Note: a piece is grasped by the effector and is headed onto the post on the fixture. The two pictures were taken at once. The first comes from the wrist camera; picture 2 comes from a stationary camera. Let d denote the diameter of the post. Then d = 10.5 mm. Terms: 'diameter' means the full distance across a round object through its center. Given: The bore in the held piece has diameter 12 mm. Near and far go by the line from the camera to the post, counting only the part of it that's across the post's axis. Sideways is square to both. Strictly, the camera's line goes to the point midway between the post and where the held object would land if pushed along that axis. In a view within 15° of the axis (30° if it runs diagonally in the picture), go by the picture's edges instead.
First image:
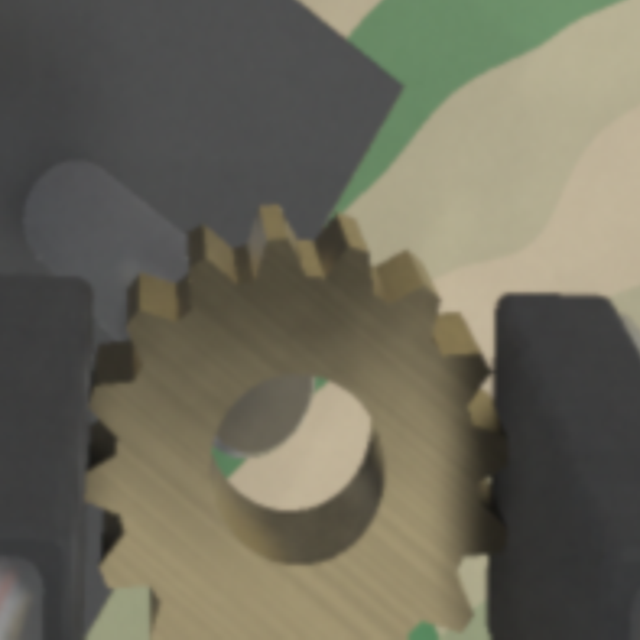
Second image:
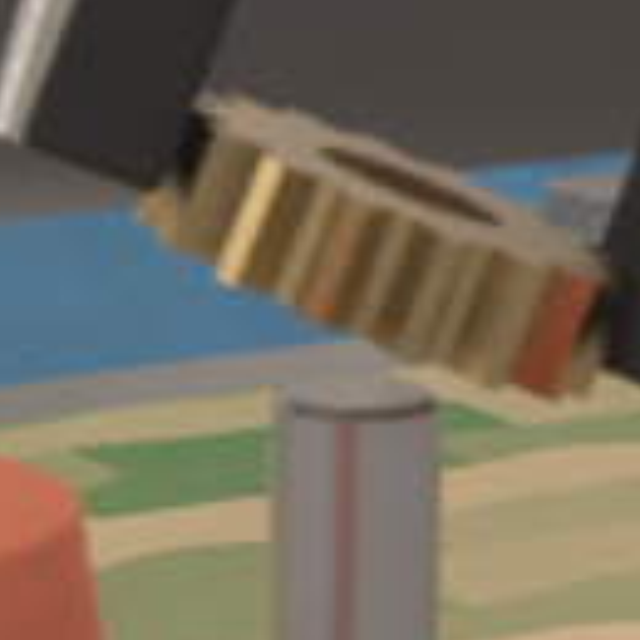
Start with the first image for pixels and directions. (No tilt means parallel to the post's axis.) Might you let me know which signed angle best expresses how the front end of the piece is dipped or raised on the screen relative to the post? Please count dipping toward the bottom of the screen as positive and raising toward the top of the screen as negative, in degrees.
-14°

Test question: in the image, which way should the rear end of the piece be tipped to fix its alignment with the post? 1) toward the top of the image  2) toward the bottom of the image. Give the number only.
1

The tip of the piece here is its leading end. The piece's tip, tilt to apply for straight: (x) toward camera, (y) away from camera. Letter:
x
